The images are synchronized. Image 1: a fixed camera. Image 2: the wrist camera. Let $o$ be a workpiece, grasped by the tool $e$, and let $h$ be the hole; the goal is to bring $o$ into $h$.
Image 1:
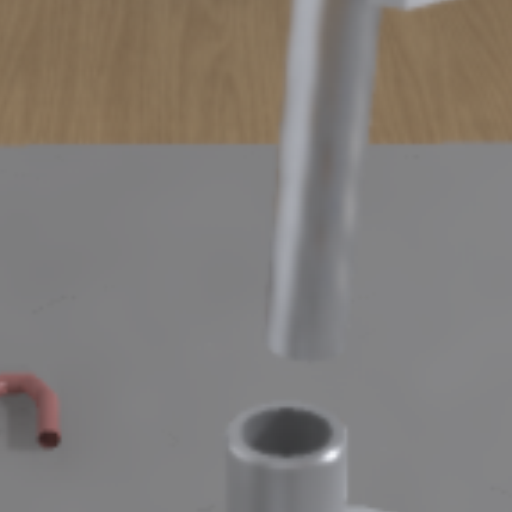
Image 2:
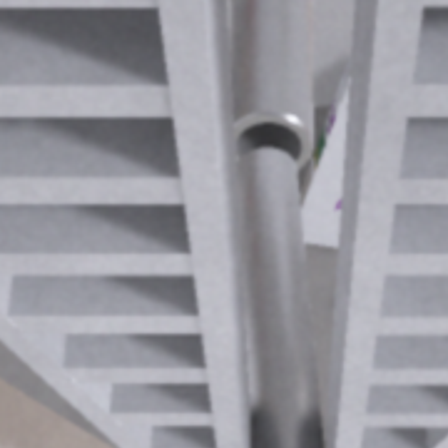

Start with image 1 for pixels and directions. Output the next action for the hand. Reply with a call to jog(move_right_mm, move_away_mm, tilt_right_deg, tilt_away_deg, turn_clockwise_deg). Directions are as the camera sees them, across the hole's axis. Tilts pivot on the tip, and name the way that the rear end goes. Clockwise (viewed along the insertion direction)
jog(-2.0, -4.2, -4, 2, 0)
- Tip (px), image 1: (305, 339)
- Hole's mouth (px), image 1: (286, 432)
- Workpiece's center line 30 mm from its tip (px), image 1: (328, 89)
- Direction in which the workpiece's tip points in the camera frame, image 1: [-0.12, 0.85, 0.51]
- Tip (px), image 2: (265, 171)
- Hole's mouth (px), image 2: (268, 147)
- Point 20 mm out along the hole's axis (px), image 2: (267, 248)
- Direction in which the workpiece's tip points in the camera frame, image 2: [-0.06, -0.87, 0.49]
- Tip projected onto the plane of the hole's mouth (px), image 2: (266, 124)
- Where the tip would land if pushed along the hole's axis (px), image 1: (304, 412)

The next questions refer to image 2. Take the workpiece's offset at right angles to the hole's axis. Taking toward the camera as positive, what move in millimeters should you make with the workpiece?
-5 mm

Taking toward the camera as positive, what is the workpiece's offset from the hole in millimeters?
5 mm
